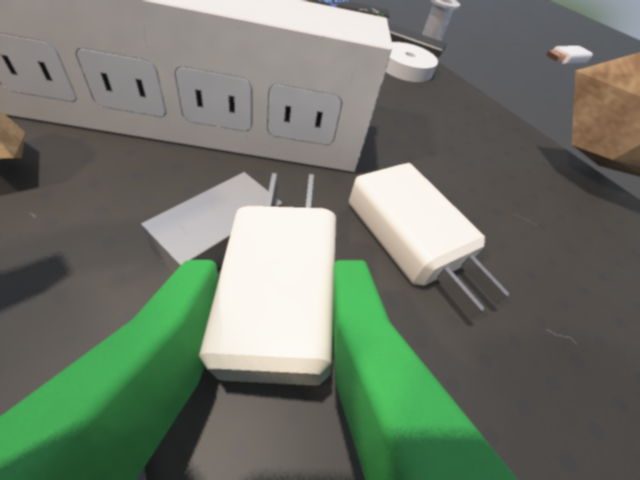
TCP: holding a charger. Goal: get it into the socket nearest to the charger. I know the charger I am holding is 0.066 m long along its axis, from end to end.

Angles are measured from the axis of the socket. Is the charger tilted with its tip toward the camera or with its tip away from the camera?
It's tilted 4° with its tip toward the camera.
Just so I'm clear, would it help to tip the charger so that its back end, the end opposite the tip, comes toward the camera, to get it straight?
Yes
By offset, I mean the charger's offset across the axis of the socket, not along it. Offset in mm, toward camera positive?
-5 mm
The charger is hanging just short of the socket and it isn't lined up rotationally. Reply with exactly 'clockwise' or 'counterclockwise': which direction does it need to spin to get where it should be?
clockwise
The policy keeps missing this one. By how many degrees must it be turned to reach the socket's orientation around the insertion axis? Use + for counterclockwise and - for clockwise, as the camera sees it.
-9°
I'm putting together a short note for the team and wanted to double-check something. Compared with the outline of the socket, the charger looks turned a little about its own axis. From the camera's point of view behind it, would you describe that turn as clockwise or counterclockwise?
Counterclockwise
